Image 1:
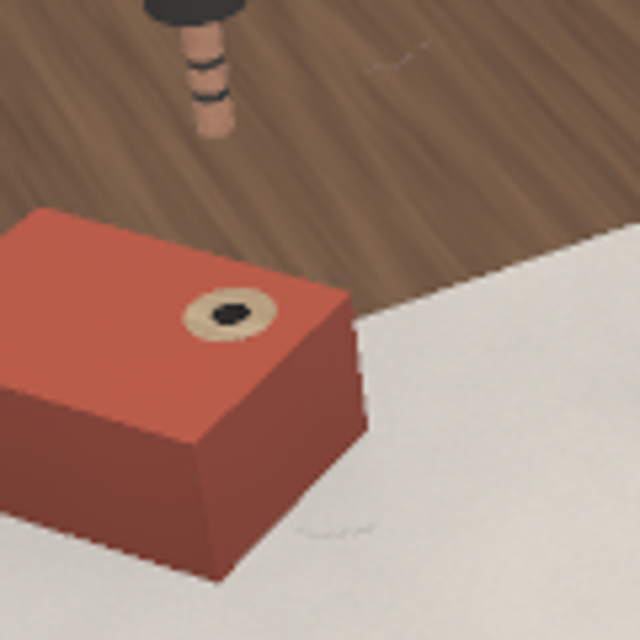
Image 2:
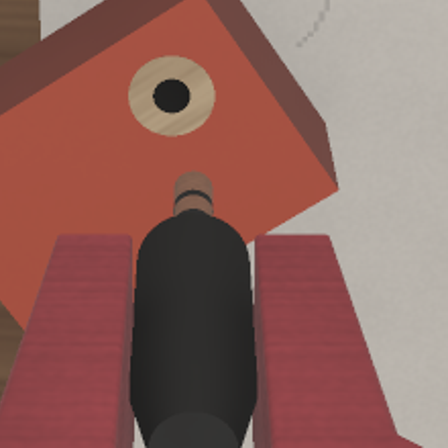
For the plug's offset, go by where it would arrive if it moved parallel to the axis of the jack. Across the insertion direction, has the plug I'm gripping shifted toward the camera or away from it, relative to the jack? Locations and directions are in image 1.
It has shifted toward the camera.
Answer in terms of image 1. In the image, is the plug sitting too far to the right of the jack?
Yes
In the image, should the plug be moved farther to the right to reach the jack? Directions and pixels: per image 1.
No
